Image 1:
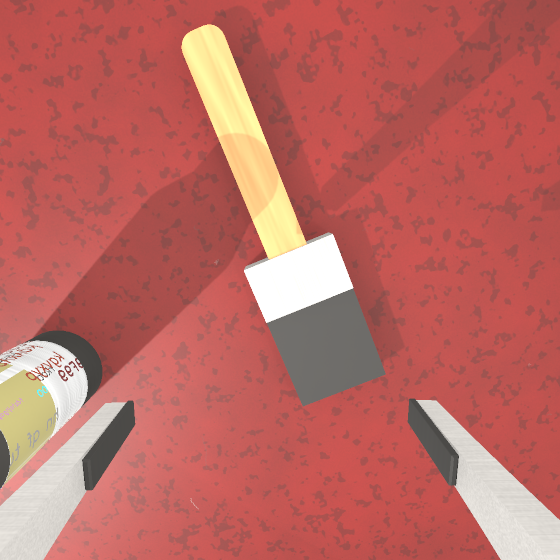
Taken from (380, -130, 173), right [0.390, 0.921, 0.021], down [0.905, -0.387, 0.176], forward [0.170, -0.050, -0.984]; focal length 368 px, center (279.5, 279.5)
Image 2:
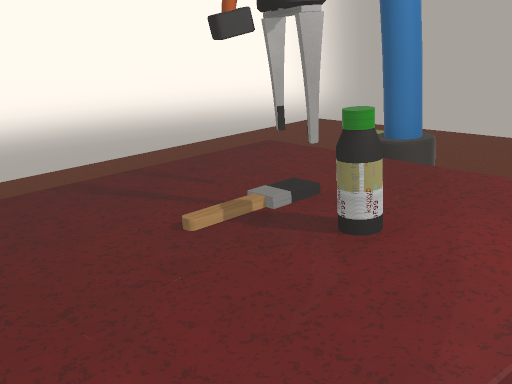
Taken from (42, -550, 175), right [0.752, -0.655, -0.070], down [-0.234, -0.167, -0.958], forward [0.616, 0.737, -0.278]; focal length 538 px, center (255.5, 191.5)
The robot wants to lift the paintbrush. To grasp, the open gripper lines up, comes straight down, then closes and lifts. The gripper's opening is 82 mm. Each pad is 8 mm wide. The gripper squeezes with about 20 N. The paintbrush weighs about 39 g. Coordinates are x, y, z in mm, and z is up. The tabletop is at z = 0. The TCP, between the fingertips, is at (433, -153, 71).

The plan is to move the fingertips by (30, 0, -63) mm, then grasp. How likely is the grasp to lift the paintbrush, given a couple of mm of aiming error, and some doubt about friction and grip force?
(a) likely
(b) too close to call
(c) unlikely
c

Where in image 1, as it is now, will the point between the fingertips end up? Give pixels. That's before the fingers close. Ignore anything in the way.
(296, 395)

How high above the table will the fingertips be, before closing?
8 mm
